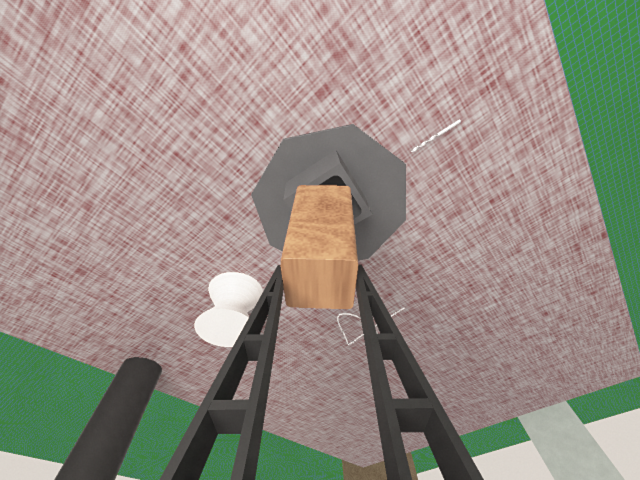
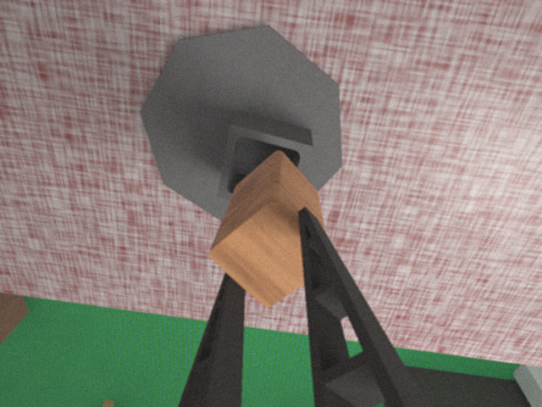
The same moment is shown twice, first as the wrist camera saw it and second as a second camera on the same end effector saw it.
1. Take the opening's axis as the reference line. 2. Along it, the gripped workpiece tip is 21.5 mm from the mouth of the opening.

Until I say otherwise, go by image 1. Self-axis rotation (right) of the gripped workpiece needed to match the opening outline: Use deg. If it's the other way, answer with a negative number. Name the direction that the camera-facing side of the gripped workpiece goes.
-33
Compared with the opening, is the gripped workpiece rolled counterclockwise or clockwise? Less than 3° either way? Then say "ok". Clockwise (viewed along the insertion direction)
clockwise
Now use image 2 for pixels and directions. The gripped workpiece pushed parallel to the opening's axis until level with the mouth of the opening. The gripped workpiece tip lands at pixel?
(278,177)
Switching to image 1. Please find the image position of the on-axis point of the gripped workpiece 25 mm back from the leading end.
(322,226)
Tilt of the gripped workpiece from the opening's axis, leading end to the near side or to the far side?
near side
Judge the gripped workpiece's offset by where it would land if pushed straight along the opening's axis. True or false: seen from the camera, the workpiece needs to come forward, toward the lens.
False
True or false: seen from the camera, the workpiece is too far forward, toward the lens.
True
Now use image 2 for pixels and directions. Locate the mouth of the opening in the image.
(262,172)
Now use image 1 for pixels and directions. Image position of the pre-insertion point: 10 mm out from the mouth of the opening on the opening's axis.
(330,212)
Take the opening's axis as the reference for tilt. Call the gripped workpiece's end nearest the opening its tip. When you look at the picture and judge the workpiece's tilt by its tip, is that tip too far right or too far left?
The tip is too far right.
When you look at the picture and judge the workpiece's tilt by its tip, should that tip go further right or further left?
The tip should go further left.
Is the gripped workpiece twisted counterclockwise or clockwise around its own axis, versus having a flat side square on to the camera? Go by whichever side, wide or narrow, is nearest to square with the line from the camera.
counterclockwise
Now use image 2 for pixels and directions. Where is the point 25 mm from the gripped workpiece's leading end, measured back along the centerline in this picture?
(275,205)
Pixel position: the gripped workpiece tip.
(276,190)
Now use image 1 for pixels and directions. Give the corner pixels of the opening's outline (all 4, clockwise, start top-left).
(292,201), (337,172), (364,212), (321,237)
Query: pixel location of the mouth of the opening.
(329,207)
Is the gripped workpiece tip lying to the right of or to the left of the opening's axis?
left
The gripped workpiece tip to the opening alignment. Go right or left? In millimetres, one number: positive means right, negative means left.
+5.0
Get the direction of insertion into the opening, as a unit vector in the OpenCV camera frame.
[-0.05, -0.57, 0.82]
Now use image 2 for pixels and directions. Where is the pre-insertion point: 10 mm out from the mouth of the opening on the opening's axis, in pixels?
(261,178)
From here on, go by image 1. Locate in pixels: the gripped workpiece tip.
(323,208)
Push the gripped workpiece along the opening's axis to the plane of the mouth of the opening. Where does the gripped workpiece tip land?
(322,197)
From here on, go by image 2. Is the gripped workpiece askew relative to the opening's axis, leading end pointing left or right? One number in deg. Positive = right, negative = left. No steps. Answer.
0
